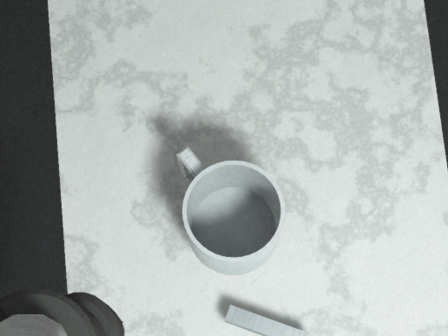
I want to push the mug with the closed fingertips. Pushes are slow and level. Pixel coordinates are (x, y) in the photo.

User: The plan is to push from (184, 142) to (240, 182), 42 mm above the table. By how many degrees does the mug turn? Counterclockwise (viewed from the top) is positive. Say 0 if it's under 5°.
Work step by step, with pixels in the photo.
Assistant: In the photo, it goes mostly right.
The center of mass is at (229, 216).
The push's line passes above the center of mass.
Pushing right, above the center of mass, turns it clockwise.
Answer: -12
